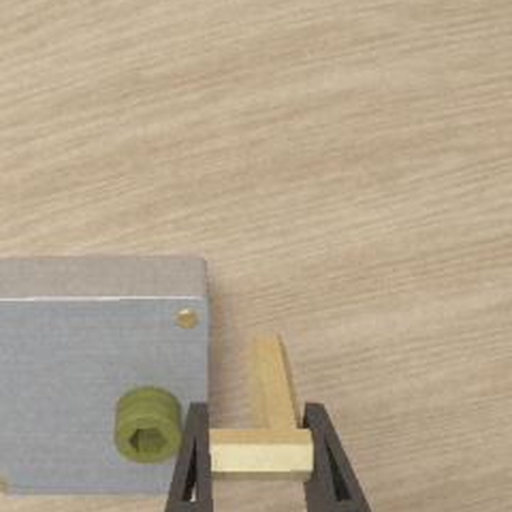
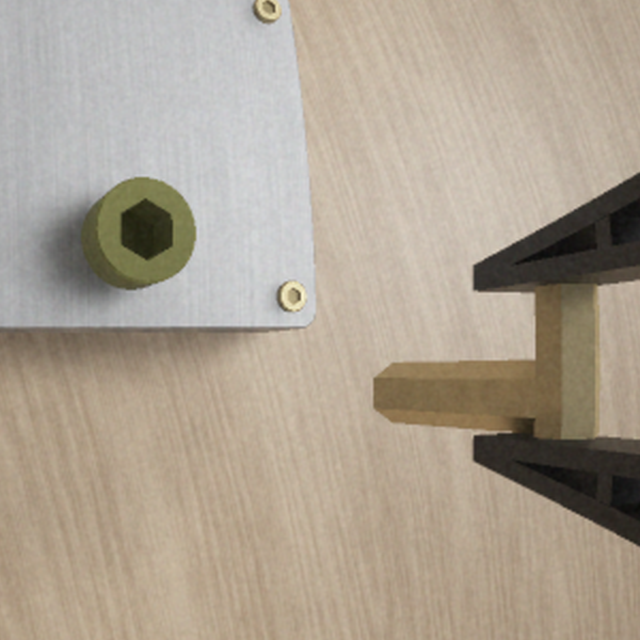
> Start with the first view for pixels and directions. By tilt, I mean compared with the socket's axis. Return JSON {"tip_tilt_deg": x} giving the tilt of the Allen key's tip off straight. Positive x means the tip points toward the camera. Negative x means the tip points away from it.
{"tip_tilt_deg": -7}
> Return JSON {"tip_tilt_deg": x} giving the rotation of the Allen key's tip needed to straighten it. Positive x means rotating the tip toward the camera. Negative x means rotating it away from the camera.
{"tip_tilt_deg": 7}
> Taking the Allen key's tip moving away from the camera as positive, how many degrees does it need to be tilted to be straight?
-7°
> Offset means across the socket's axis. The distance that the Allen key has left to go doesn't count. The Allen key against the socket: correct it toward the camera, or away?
away
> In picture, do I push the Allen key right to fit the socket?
No
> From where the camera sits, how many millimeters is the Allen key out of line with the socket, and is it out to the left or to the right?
27 mm, to the right
